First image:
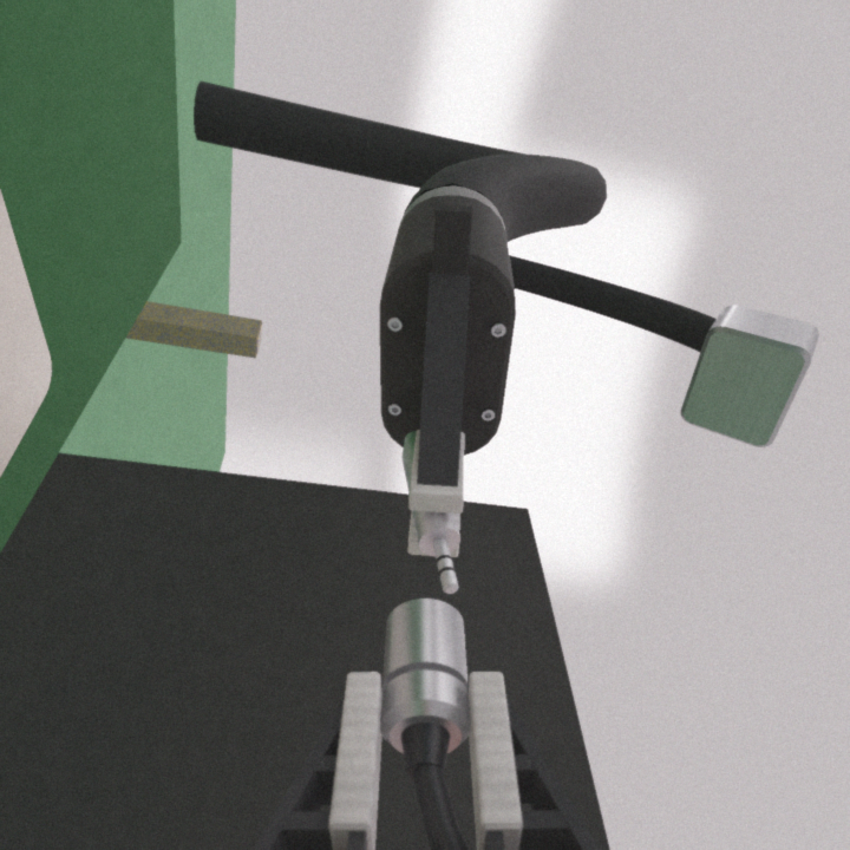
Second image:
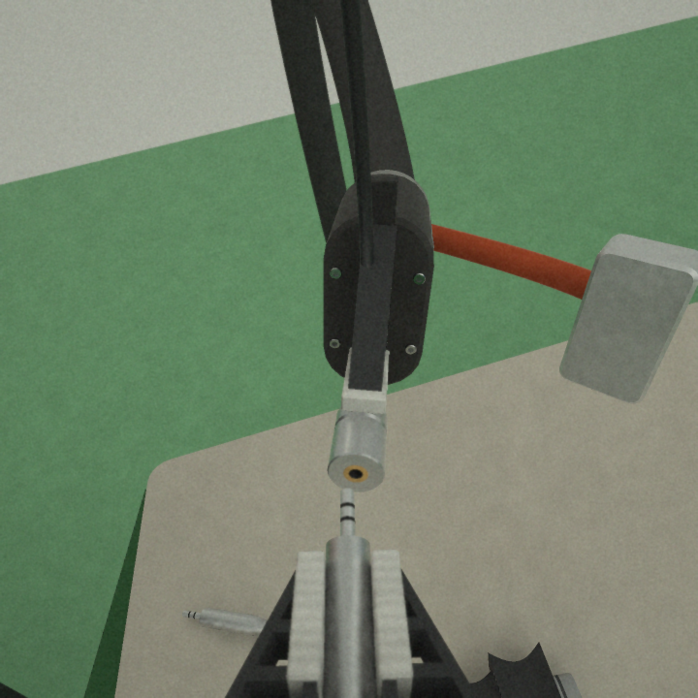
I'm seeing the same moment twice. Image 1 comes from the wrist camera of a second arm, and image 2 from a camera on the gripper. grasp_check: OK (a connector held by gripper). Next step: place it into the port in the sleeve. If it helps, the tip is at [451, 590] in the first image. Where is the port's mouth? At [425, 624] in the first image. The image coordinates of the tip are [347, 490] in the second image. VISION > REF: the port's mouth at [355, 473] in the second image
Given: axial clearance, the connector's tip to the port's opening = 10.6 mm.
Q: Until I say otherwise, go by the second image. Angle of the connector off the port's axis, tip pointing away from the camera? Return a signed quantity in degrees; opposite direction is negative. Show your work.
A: If it were straight, the connector would be seen about 51° from end-on
It's seen about 60° from end-on
Its back end leans 60 - 51 = 9° away from the camera, so its tip points towards the camera
=> -9

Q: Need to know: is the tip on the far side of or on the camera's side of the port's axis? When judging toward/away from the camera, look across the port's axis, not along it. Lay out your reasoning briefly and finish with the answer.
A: The second image: tip at [347, 490], port at [355, 473]
The first image: tip at [451, 590], port at [425, 624]
Let g be the gap along the axis, d the offset away from the second image's camera, and s the offset to the right in the second image
s ≈ -1.7 mm
In the second image it looks 4.2 mm out along the axis: 0.75 g + 0.66 d + 0.01 s = 4.2
In the first image it looks 5.8 mm across the axis (right is positive): -1.0 d - 0.05 s = 5.8
Solving: g = 10.7 mm, d = -5.7 mm
=> Camera's side

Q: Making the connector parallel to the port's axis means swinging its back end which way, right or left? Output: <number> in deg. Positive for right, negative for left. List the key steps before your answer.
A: Tip at [347, 490]
30 mm back along its center line: [349, 622]
If it were straight, that would be at [331, 611]
The difference has a component of 18.5 px right
At about 4.98 px/mm, that's 18.5 / 4.98 = 3.7 mm
Its back end leans asin(3.7 / 30) = 7° that way, so its tip points left
=> -7
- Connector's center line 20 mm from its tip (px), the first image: [435, 523]
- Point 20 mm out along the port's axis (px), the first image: [424, 555]
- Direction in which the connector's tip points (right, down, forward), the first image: [0.16, 0.60, -0.78]
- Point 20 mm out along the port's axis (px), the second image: [348, 538]
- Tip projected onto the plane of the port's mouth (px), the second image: [351, 458]
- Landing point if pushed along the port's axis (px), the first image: [453, 629]

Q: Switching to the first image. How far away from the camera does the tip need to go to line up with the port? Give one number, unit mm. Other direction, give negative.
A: -1.6

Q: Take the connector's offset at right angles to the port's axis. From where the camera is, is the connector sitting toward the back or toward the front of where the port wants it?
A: back
